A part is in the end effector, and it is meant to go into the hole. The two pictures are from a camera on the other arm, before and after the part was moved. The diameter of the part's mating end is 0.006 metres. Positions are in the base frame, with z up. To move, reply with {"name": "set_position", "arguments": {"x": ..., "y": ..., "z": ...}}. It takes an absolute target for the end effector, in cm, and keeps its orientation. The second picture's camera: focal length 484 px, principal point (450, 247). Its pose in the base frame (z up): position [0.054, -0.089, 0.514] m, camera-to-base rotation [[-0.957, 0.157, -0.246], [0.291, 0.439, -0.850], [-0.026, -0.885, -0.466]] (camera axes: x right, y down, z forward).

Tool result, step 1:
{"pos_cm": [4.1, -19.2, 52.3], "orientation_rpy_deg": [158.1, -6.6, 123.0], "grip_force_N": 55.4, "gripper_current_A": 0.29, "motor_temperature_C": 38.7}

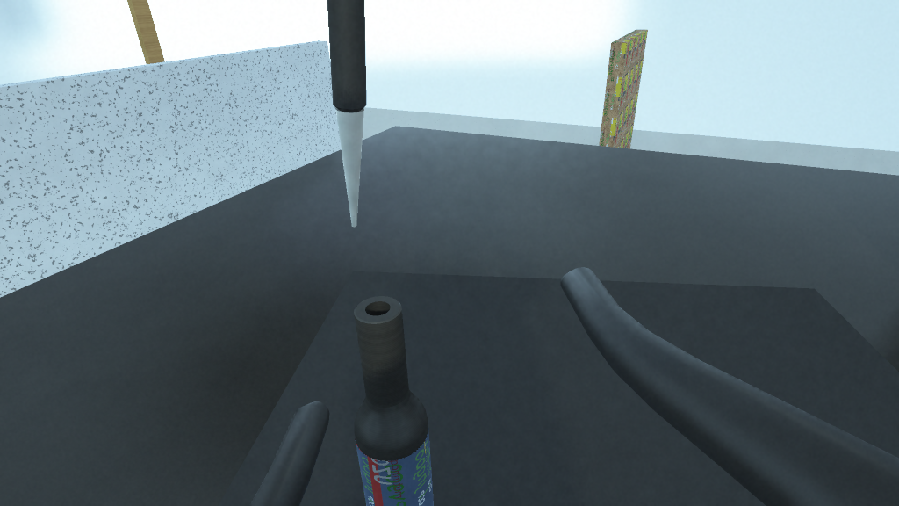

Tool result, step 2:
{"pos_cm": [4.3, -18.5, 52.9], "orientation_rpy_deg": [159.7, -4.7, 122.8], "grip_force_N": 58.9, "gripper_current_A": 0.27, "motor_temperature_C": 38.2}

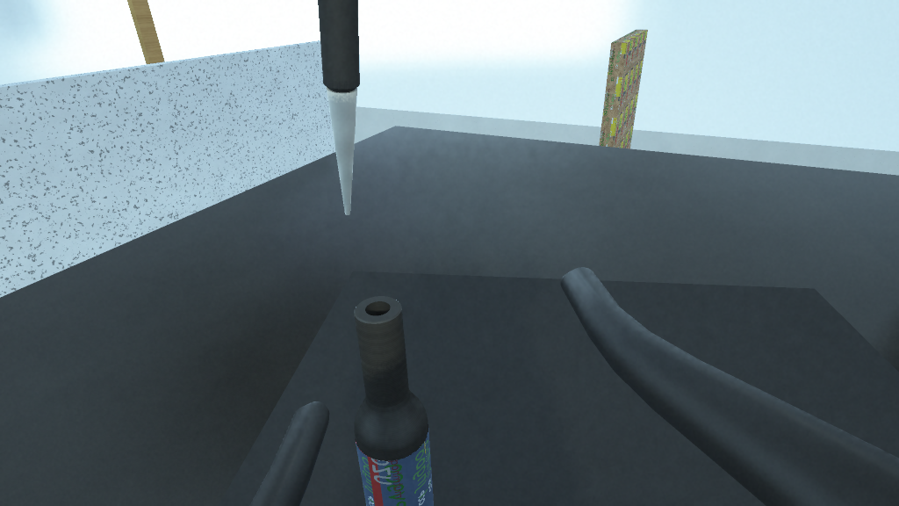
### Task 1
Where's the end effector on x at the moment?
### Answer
4.3
